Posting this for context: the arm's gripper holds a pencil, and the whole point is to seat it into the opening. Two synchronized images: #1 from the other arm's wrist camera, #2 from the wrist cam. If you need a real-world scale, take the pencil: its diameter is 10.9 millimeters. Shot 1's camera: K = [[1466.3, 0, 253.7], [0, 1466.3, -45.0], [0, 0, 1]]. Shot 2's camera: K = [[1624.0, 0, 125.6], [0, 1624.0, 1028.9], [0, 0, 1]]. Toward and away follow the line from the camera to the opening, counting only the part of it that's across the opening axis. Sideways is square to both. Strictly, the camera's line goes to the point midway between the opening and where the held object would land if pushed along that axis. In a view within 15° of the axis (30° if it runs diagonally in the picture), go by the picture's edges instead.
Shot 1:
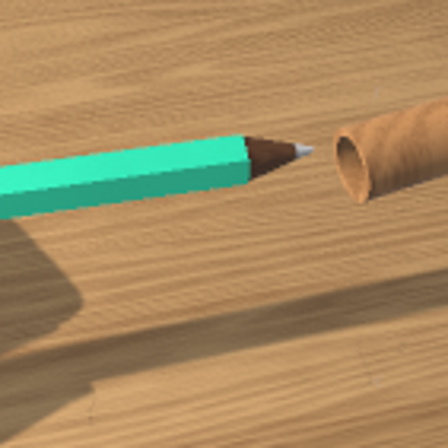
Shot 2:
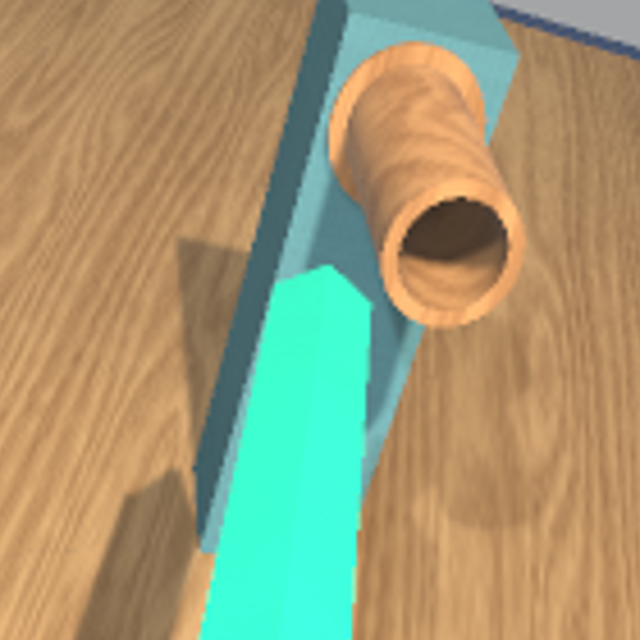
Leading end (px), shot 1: (312, 149)
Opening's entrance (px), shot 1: (350, 165)
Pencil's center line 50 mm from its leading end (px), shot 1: (60, 184)
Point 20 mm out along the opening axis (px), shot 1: (255, 194)
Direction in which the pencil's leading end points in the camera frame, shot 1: [0.96, -0.10, 0.26]
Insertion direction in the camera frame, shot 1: [0.91, -0.22, 0.36]
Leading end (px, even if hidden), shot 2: (322, 278)
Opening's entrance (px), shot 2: (453, 255)
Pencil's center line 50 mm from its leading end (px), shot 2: (296, 466)
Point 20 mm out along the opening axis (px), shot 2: (484, 338)
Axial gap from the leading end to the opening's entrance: 2 mm
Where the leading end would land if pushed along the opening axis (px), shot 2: (321, 271)
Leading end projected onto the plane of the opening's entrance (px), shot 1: (319, 147)
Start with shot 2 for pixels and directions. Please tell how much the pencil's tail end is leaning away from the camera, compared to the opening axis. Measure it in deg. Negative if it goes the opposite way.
-8
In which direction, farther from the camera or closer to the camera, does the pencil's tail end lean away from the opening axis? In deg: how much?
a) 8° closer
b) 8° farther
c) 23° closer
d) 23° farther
a
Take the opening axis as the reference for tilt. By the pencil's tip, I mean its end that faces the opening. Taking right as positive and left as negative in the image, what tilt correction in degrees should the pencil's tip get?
-5°
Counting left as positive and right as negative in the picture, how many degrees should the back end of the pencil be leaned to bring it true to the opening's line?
-5°
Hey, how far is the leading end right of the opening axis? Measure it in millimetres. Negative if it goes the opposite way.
-13
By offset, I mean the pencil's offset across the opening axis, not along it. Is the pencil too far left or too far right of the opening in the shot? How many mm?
Left, 13 mm
